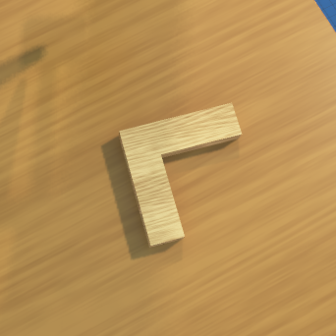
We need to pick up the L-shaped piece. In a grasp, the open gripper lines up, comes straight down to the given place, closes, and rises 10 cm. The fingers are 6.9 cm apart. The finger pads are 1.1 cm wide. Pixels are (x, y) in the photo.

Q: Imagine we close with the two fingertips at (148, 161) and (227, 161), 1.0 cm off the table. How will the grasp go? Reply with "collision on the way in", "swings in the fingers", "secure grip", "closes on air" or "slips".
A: collision on the way in
